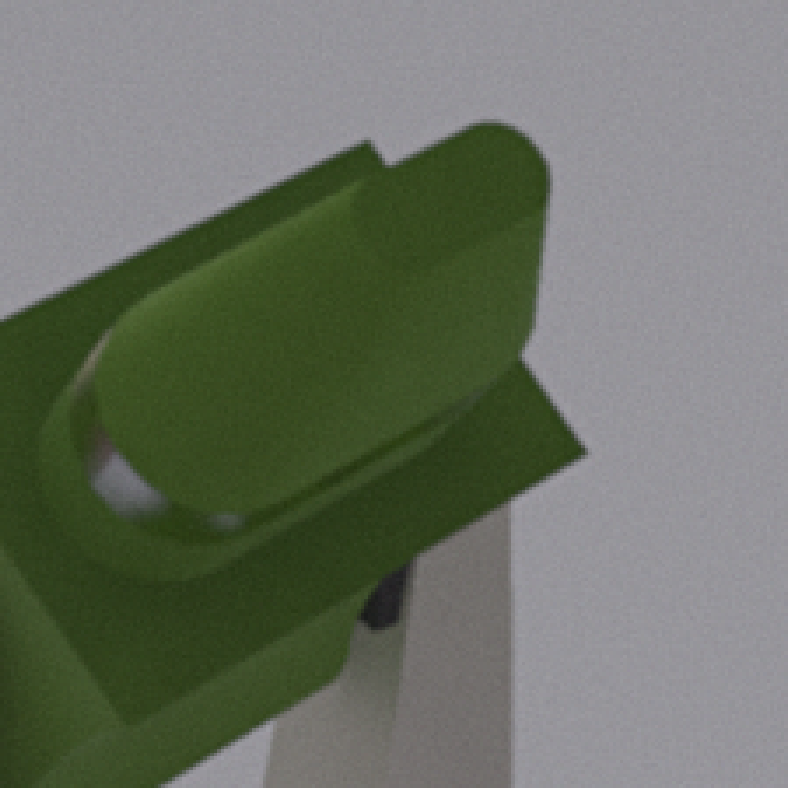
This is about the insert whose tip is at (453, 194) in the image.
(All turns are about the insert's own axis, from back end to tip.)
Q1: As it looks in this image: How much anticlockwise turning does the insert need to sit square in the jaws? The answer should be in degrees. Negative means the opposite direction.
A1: -8

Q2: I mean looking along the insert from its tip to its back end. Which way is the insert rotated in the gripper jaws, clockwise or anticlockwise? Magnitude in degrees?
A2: 8 degrees anticlockwise

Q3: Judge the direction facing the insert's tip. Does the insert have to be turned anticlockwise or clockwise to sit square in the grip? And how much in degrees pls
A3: 8 degrees clockwise

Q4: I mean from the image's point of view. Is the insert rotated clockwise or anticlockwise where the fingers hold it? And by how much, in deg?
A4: 8 degrees anticlockwise
